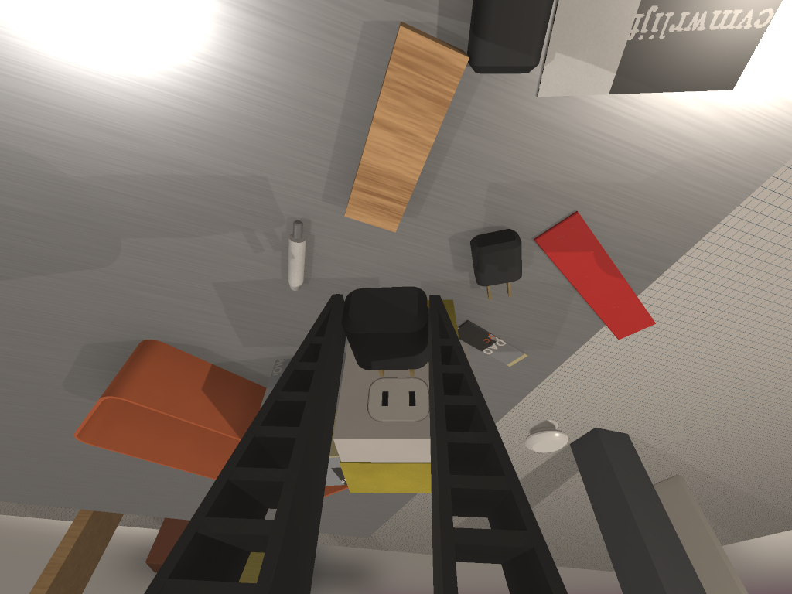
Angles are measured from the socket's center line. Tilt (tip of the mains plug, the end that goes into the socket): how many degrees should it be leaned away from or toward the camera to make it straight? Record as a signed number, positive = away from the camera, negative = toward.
-8°
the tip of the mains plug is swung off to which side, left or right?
right
